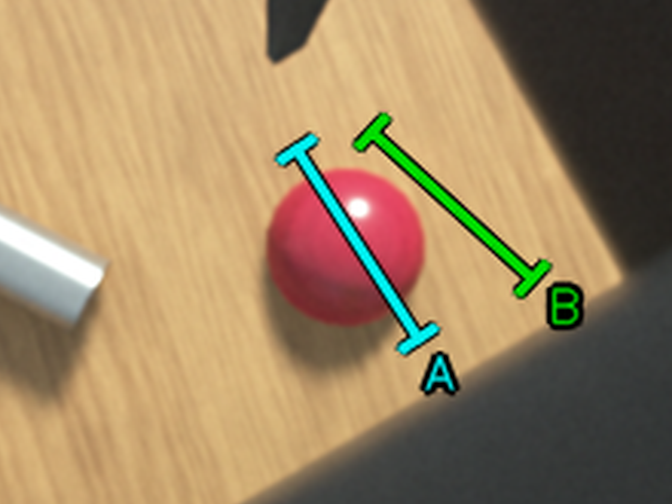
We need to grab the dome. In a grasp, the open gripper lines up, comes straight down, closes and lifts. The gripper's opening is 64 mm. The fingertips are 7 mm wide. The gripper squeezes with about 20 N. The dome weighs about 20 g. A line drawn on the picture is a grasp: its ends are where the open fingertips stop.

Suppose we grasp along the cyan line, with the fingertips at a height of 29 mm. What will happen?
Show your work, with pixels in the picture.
Open fingertips: (296, 149) and (418, 338)
Way in: clear.
Between the pads: nothing. They close 4 mm short of it.
Answer: The fingers miss it, and close on air.
